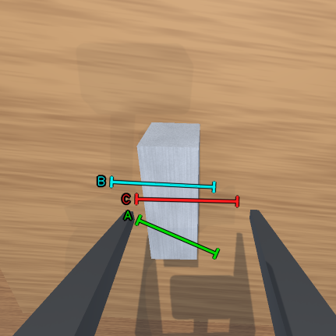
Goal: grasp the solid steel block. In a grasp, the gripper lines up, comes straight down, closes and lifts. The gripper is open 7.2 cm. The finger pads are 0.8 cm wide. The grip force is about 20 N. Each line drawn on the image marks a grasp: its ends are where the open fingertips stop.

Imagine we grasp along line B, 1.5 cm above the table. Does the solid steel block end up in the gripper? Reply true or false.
true
